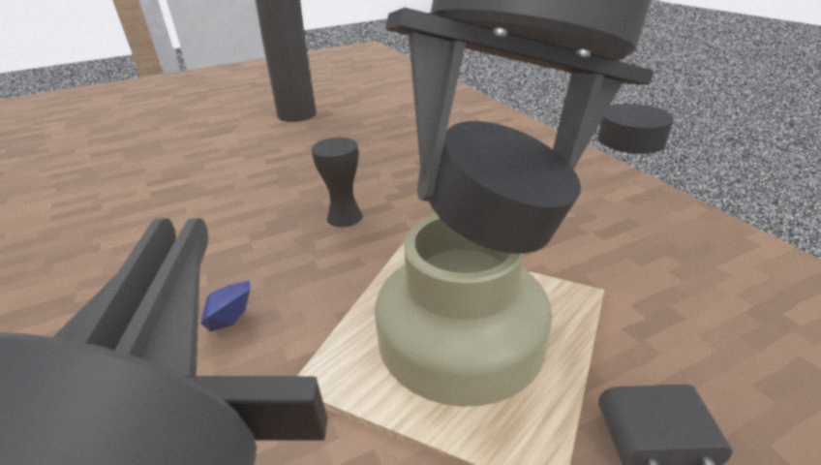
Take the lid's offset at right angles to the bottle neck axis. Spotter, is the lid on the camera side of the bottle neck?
No
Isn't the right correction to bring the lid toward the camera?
Yes
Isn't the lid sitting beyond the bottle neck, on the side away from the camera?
Yes
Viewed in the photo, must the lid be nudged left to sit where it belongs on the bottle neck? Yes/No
Yes
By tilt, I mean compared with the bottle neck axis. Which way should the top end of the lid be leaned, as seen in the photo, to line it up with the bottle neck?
Left
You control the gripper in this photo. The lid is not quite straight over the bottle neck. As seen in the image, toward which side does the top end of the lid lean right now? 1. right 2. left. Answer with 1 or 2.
1
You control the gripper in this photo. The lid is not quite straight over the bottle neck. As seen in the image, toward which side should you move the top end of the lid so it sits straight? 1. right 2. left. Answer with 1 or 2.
2
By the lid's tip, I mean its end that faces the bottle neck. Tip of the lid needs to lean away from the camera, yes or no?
No
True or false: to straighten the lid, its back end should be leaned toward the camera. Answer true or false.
false
